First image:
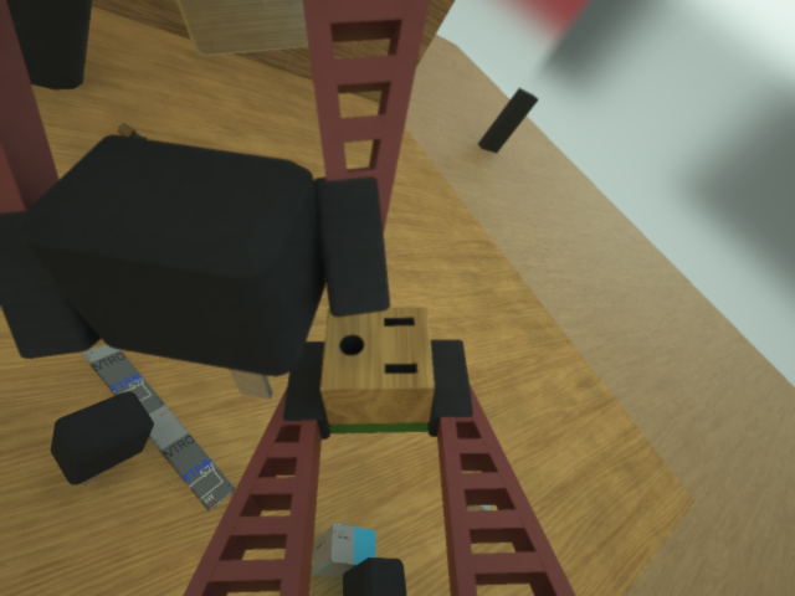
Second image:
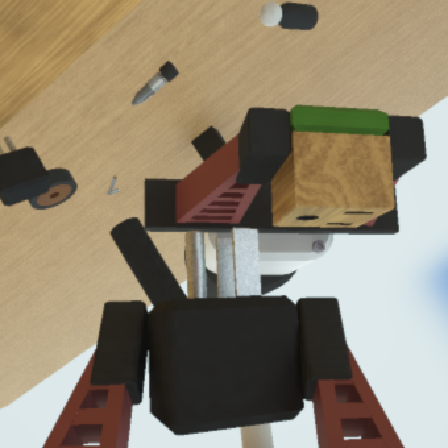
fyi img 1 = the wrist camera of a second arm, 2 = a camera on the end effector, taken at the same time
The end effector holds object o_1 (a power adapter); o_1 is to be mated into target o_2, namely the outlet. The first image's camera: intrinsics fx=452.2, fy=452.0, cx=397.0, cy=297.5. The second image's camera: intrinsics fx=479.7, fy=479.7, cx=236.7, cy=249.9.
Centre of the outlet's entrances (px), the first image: [377, 344]
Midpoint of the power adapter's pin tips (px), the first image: [244, 363]
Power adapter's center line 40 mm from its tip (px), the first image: [185, 221]
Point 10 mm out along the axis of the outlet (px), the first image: [376, 318]
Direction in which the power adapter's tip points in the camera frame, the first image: [-0.05, 0.63, 0.78]
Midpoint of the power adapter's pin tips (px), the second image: [216, 232]
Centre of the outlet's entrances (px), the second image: [329, 218]
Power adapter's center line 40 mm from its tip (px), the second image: [224, 393]
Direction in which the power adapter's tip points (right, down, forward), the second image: [-0.05, -0.99, 0.14]
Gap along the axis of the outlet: 2.8 mm
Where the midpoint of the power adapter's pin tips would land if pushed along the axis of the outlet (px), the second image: [216, 221]
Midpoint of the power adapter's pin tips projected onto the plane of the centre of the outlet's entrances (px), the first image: [247, 370]
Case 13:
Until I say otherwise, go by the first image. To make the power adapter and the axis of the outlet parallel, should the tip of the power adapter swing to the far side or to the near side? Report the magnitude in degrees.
Near side, 1°
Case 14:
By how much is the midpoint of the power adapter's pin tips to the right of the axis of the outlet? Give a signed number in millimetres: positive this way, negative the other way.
-28.8
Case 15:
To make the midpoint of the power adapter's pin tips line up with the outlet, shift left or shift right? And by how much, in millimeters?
Right, 28.8 mm
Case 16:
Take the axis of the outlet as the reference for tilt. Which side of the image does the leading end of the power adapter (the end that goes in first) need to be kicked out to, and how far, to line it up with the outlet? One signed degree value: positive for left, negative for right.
-2°
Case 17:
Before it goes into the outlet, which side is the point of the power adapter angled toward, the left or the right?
It's angled toward the left.
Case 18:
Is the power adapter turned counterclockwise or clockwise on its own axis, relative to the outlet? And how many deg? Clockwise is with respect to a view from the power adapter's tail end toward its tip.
Clockwise, 11°
